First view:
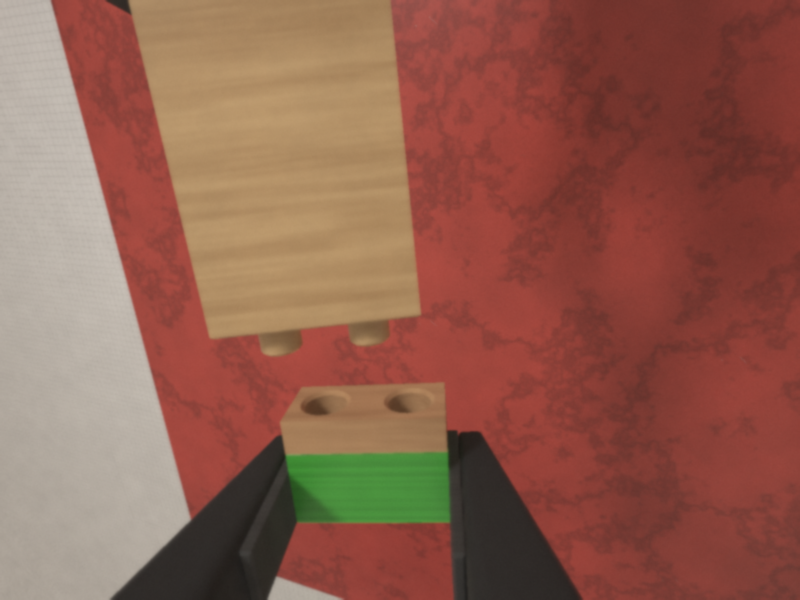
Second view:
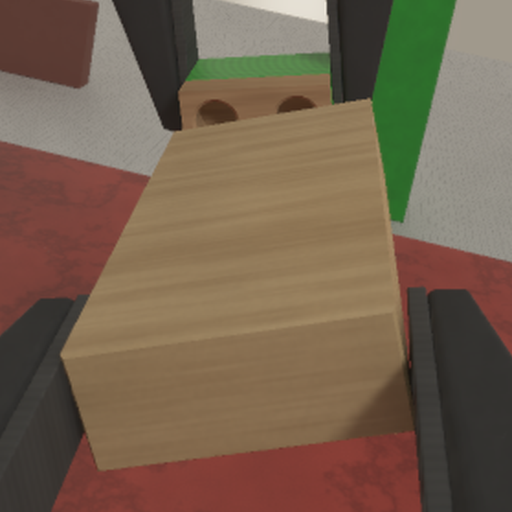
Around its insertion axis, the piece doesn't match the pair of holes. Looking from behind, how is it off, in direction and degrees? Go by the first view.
Counter-clockwise by 6.7°

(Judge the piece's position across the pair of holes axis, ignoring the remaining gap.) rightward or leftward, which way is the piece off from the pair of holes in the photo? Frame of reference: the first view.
leftward

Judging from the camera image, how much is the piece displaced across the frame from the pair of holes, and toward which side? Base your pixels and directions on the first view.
7 mm toward the left

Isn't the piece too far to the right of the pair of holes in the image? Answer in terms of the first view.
No

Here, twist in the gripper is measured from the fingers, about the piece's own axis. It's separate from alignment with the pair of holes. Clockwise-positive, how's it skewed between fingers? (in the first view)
-6.8°

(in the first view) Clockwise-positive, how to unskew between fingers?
+6.8°

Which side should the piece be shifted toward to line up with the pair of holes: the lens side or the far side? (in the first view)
the lens side

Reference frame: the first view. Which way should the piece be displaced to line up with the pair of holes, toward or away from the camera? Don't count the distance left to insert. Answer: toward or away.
toward

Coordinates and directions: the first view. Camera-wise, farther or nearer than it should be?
Farther

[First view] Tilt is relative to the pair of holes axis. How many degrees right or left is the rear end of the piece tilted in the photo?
1.6° left.

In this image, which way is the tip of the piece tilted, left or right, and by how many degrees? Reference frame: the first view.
Right, 1.6 degrees

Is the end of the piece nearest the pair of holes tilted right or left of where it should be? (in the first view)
right
